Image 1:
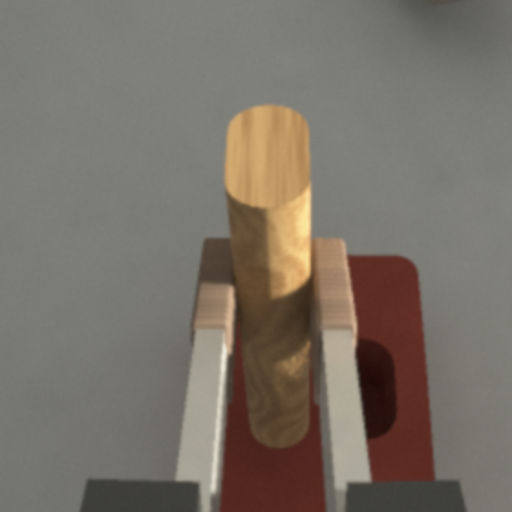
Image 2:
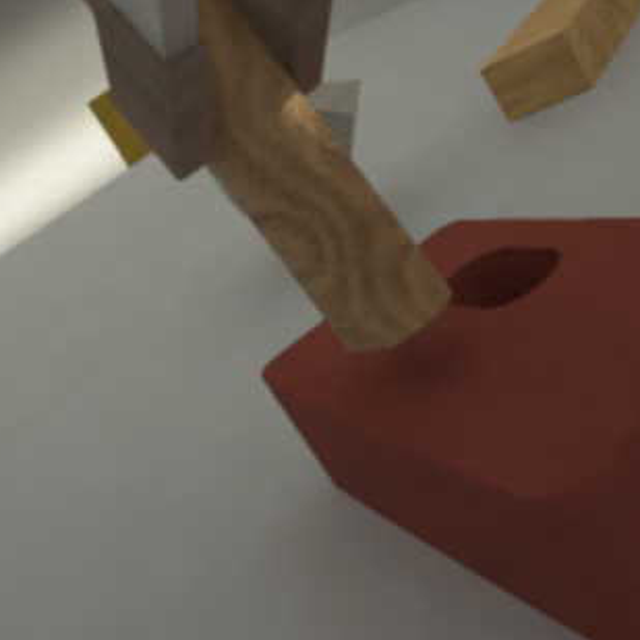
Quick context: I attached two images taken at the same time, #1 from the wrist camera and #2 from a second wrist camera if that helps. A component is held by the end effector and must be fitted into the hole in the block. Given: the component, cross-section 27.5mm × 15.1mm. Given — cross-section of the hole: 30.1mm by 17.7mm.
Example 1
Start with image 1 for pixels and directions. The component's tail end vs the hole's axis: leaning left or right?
left

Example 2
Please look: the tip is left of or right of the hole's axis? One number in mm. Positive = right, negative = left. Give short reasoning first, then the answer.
Tip at (279, 401), hole at (364, 387)
Gap along the axis ≈ 8.4 mm
Pushed straight in, it lands at (279, 413)
Its miss has a component of 80.5 px left
Scale that way ≈ 3.7 px/mm
Offset = 80.5 / 3.7 = 21.8 mm
Final answer: -21.8

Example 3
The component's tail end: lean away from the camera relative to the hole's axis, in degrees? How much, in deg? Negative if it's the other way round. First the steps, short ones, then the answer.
Tip at (279, 401)
50 mm back along its center line: (273, 279)
If it were straight, that would be at (281, 310)
The difference has a component of 31.4 px away from the camera
At about 4.19 px/mm, that's 31.4 / 4.19 = 7.5 mm
Its tail end leans asin(7.5 / 50) = 9° that way, so its tip points toward the camera
Final answer: +9

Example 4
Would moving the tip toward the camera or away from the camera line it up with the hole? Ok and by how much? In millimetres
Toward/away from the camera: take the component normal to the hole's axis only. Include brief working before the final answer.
Image 1: tip at (279, 401), hole at (364, 387)
Image 2: tip at (397, 321), hole at (496, 276)
Let g be the gap along the axis, d the offset away from image 1's camera, and s the offset to the right in image 1
s ≈ -21.7 mm
In image 1 it looks -8.7 mm out along the axis: 0.4 g + 0.91 d + 0.11 s = -8.7
In image 2 it looks 1.8 mm out along the axis: 0.93 g + 0.34 d + 0.11 s = 1.8
Solving: g = 8.4 mm, d = -10.6 mm
Final answer: away, 10.6 mm

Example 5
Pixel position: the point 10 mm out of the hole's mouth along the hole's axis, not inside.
(367, 373)

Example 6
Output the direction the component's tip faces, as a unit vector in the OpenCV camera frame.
[0.03, 0.63, 0.78]

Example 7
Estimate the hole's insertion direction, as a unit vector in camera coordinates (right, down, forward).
[-0.01, 0.50, 0.87]

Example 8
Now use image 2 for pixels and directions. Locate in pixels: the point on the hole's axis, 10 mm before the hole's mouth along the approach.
(470, 231)

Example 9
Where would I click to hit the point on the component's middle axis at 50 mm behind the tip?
(212, 77)

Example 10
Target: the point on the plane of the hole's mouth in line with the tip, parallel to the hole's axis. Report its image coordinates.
(422, 361)
